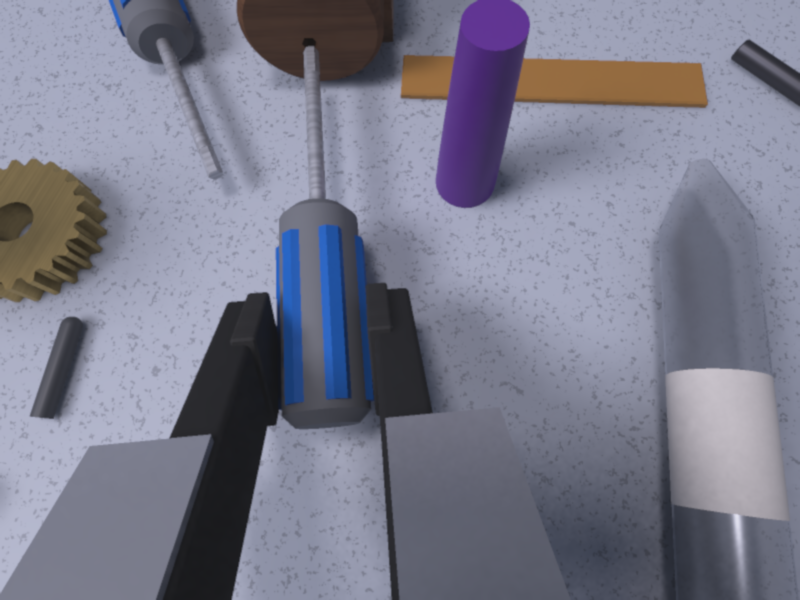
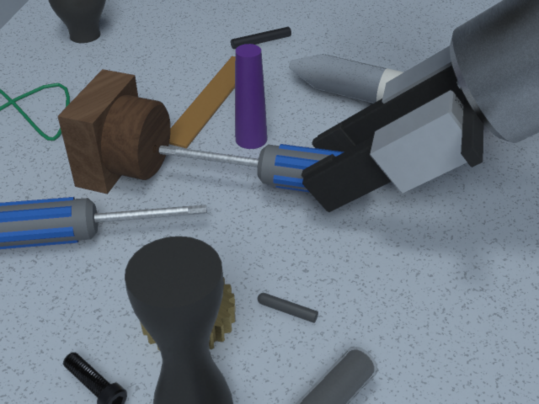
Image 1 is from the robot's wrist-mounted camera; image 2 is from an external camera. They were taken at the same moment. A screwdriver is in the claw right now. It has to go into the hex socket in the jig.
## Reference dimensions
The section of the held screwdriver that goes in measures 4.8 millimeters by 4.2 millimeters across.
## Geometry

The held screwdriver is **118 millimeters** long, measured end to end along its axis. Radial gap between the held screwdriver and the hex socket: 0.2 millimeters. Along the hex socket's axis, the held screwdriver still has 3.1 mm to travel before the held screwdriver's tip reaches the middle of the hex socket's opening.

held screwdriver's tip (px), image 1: [311, 51]
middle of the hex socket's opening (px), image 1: [309, 43]
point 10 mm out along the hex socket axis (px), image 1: [308, 68]
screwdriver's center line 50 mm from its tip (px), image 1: [317, 185]
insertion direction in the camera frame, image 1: [0.00, -0.95, 0.31]
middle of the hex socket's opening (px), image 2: [154, 149]
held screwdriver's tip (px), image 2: [160, 149]
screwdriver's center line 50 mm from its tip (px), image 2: [245, 161]
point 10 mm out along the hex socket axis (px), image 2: [170, 152]
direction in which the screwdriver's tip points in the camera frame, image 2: [-0.97, -0.14, 0.18]
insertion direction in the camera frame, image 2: [-0.95, -0.21, 0.25]
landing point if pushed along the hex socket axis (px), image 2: [155, 148]
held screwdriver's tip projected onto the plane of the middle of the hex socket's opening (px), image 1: [311, 43]
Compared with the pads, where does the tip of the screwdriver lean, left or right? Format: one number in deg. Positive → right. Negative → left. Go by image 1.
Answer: 0.0
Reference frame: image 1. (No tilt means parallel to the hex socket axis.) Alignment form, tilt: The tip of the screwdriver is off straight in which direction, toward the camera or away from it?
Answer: The tip is off straight by 1.7° away from the camera.
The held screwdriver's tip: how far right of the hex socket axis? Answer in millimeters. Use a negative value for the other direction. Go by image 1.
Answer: 1
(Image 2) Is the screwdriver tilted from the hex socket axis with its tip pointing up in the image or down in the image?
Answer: down
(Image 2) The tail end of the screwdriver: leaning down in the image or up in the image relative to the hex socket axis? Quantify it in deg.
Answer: up, 3.8°
